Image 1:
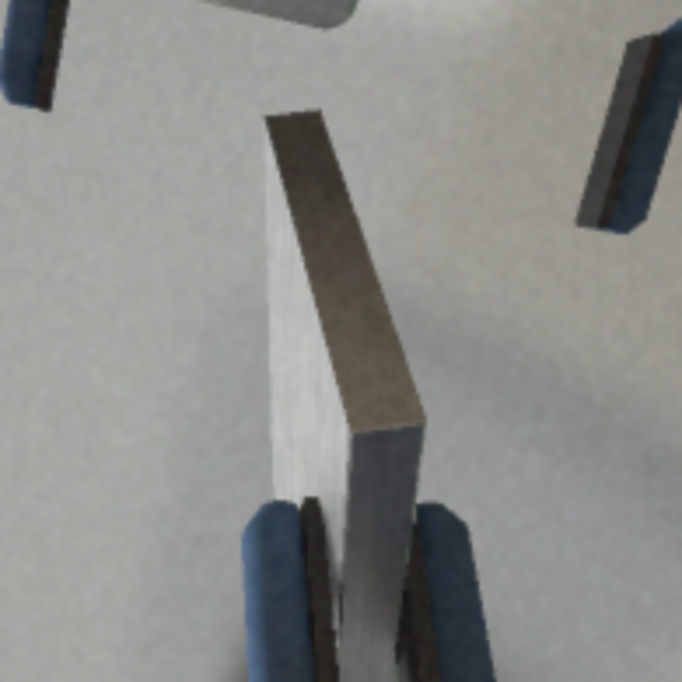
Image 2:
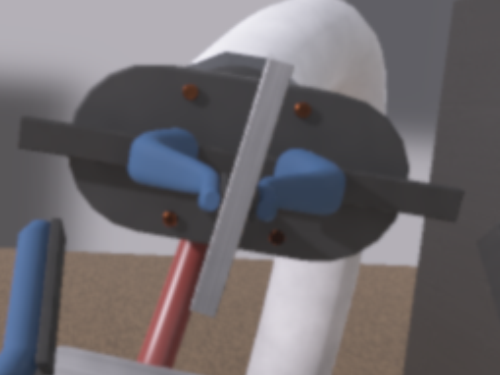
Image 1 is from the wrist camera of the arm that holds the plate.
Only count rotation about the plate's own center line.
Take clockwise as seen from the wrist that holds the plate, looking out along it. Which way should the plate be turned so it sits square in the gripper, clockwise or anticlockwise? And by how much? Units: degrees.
clockwise, 7°

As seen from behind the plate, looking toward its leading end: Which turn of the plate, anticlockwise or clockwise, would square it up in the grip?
clockwise

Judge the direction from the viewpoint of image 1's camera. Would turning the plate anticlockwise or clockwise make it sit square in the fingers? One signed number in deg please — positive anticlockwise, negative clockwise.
-7

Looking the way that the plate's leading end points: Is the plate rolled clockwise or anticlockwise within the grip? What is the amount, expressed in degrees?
anticlockwise, 7°
